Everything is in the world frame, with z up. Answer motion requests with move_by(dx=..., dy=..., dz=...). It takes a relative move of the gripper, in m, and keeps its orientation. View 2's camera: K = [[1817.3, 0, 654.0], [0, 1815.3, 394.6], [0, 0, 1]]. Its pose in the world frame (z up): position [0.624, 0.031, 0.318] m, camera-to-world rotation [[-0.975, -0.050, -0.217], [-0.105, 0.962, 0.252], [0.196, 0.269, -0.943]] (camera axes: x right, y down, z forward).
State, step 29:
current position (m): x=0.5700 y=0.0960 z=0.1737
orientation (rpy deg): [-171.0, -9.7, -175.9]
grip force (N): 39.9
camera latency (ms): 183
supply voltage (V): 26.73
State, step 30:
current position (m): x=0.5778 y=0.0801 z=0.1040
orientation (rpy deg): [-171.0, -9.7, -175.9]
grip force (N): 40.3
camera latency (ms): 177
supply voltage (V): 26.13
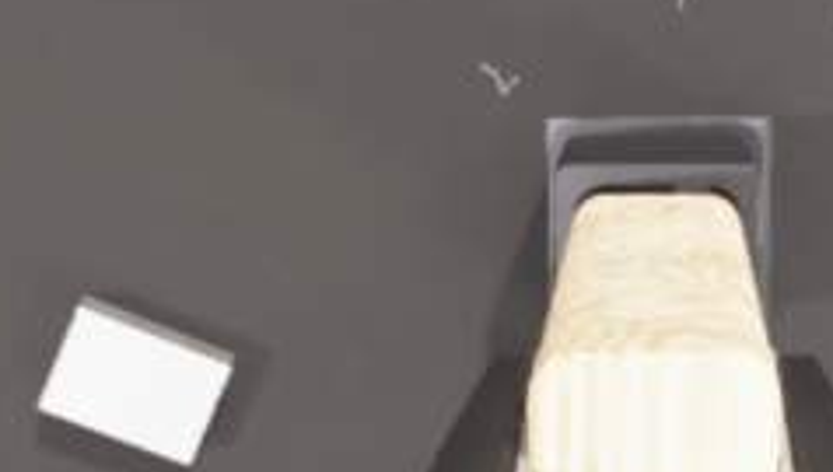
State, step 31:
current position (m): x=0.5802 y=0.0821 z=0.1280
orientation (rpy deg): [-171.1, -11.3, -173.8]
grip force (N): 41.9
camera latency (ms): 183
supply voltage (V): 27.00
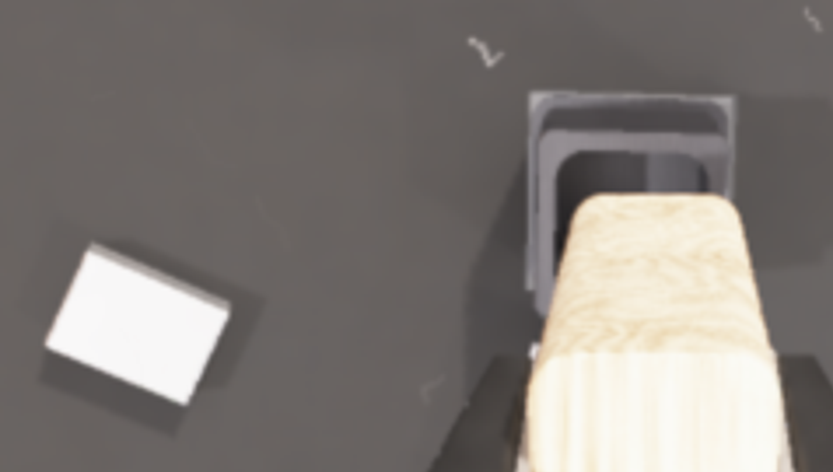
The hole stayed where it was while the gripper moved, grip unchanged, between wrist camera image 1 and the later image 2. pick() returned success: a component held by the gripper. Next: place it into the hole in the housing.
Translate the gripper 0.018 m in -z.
move_by(dx=0.0000, dy=0.0000, dz=-0.0180)
